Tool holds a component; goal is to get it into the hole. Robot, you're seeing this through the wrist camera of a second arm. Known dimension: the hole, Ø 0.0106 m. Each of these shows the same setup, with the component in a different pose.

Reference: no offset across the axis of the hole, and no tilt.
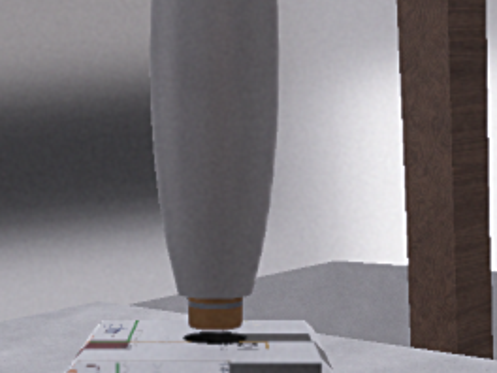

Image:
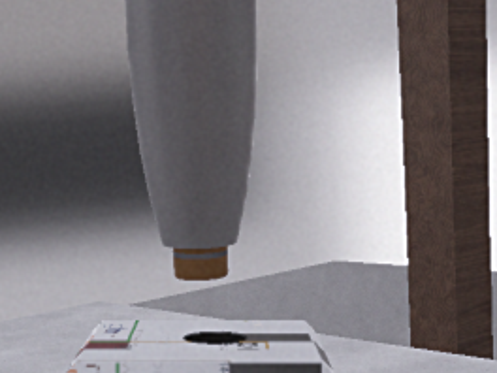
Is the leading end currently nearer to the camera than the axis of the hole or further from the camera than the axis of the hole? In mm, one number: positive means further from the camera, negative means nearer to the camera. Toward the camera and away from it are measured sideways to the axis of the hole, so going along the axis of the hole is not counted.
2.2

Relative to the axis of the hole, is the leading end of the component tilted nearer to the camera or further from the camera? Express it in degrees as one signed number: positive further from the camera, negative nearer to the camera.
3

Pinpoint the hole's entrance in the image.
[215, 337]

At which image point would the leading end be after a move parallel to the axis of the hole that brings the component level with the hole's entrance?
[201, 335]

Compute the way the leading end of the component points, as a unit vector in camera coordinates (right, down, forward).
[0.03, 0.96, 0.29]

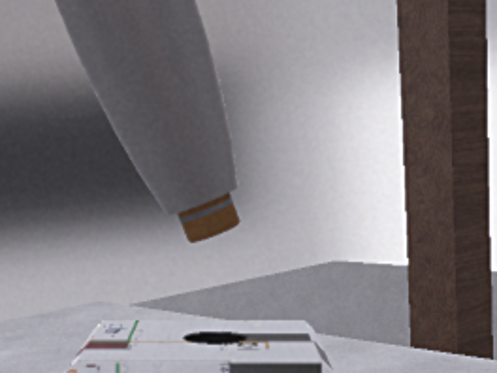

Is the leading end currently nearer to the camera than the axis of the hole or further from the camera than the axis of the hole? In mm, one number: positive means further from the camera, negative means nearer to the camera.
0.1

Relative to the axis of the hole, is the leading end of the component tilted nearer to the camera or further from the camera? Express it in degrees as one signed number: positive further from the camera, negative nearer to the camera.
2

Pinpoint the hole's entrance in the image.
[215, 337]

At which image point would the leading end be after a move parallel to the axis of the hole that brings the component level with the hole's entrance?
[214, 337]

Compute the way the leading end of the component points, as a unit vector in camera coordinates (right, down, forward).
[0.36, 0.90, 0.25]

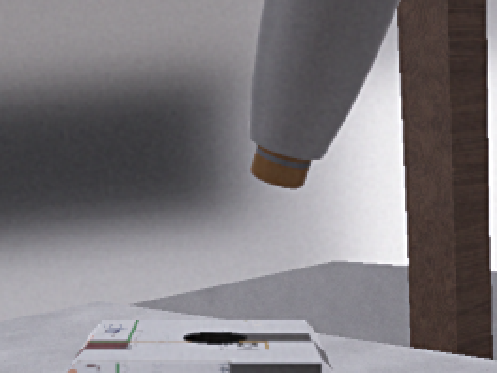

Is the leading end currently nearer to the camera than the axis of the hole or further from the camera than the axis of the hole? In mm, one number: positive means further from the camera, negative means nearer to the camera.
2.2

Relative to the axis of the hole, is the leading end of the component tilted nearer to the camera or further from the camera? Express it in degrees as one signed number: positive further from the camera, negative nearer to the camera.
15

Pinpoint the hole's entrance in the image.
[215, 337]

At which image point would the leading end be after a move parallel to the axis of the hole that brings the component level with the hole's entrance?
[274, 335]

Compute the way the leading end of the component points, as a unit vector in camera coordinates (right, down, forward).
[-0.25, 0.84, 0.48]

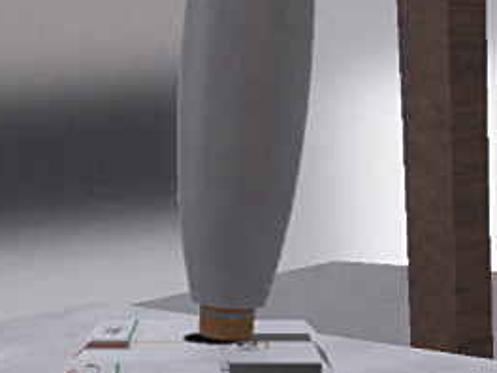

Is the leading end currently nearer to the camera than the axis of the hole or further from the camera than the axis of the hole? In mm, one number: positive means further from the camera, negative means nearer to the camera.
-2.1

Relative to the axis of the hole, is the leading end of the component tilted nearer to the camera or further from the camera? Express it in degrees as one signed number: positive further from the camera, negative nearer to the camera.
2

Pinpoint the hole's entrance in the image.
[215, 337]

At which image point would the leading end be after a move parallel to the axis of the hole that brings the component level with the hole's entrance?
[225, 340]

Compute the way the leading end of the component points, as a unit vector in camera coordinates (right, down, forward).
[-0.07, 0.96, 0.28]

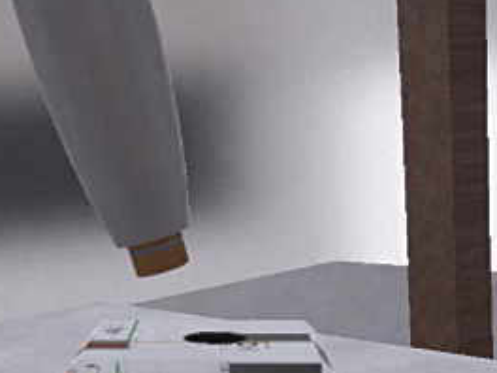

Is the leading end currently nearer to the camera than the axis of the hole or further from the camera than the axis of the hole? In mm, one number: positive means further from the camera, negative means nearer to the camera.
-1.0

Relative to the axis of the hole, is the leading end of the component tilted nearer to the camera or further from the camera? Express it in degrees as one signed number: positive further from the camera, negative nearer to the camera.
1

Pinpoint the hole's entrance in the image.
[215, 337]

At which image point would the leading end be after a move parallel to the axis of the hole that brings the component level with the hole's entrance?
[164, 339]

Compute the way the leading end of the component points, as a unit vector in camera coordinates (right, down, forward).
[0.28, 0.92, 0.27]

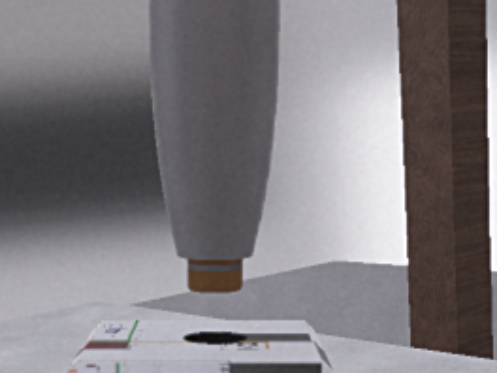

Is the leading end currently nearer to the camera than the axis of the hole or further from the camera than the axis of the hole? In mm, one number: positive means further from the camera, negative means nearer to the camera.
-0.2

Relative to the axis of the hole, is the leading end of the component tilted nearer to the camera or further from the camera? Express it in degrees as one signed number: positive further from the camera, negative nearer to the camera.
0

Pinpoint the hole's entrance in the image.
[215, 337]

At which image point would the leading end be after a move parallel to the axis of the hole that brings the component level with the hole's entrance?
[215, 337]

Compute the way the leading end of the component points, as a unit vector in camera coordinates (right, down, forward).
[0.00, 0.97, 0.25]

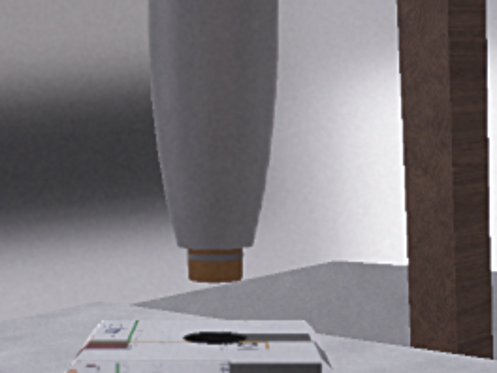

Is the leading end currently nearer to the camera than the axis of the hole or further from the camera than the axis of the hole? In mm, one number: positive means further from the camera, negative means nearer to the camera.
-0.4

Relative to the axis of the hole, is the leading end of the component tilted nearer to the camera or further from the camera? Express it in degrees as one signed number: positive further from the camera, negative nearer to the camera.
0

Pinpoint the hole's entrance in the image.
[215, 337]

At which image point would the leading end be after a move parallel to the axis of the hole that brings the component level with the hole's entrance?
[215, 338]

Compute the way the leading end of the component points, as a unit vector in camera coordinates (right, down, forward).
[0.01, 0.97, 0.24]
